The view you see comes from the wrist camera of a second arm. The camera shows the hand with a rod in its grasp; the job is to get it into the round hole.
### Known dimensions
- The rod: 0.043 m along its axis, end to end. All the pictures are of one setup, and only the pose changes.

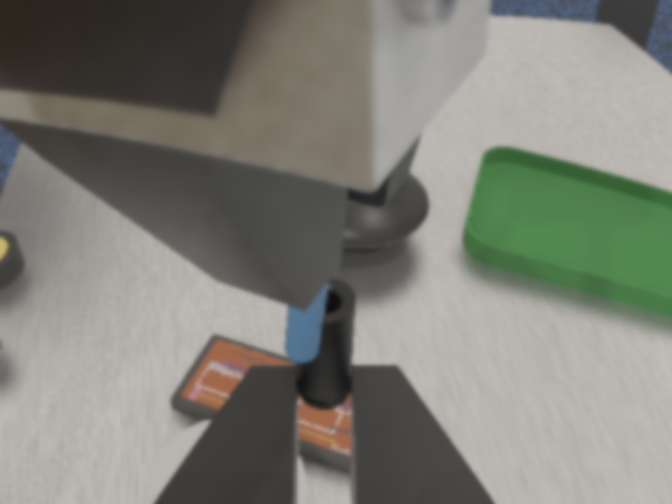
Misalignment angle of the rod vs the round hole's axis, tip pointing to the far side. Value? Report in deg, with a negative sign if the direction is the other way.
+2.5
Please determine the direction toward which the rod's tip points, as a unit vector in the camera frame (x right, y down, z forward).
[-0.10, 0.60, 0.80]
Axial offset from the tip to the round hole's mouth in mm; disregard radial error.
0.4 mm

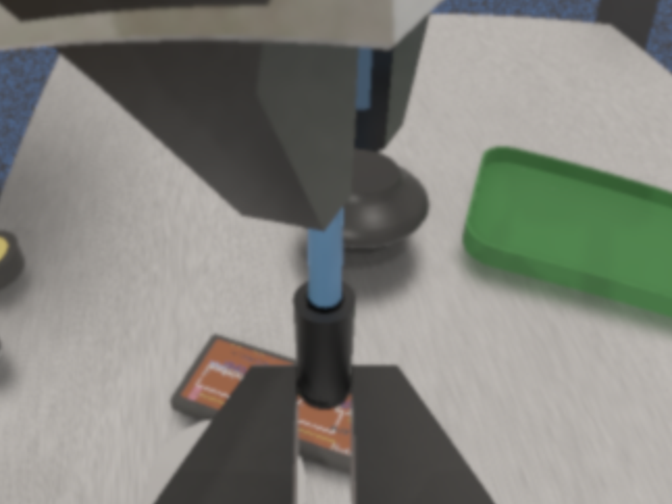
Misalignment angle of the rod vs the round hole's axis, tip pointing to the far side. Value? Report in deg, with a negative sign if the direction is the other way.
+0.1
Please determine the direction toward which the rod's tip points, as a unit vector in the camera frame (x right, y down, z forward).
[0.00, 0.63, 0.78]
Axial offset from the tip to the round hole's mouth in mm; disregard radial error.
0.8 mm

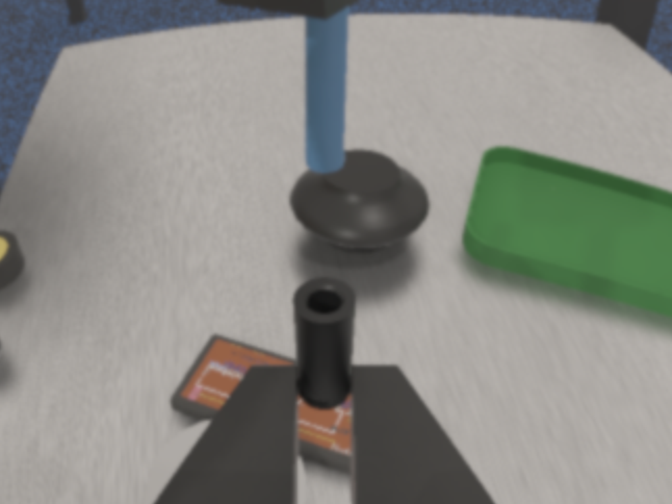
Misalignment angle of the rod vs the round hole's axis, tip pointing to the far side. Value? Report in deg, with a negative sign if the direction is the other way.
-0.6
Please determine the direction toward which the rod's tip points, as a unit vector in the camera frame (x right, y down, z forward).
[-0.01, 0.64, 0.77]
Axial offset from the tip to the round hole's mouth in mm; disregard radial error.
24.5 mm

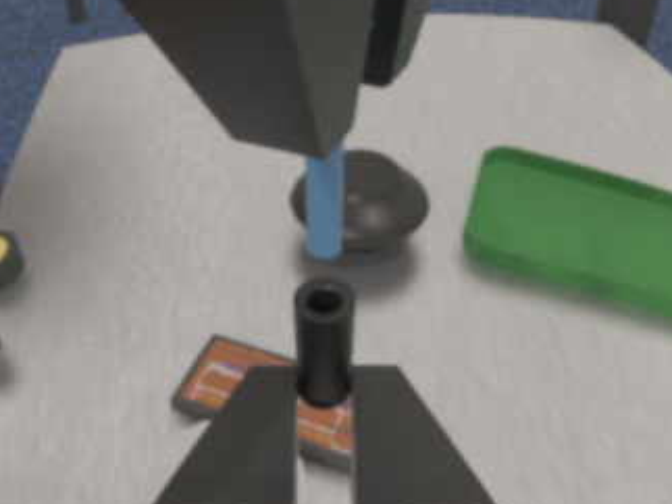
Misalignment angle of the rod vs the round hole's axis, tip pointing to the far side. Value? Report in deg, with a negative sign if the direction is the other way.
0.0
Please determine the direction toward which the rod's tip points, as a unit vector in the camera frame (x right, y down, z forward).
[0.00, 0.63, 0.78]
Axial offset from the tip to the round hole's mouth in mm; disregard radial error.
10.3 mm
